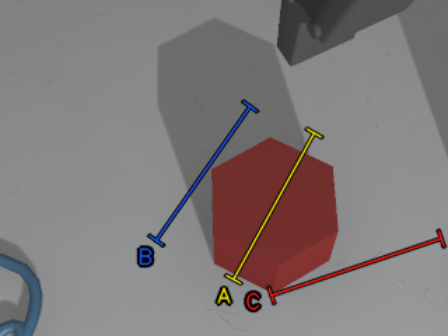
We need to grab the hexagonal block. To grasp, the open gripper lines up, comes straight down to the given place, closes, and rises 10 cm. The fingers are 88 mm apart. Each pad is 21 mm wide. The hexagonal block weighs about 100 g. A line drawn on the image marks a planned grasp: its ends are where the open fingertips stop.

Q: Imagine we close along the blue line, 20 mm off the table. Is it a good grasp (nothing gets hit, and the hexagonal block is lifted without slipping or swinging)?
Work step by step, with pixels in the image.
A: Open fingertips: [156, 240] and [250, 106]
Way in: clear.
The fingers overlap it by 19 mm from their tips.
They only catch its edge, so the first finger pushes it aside.
Answer: No.
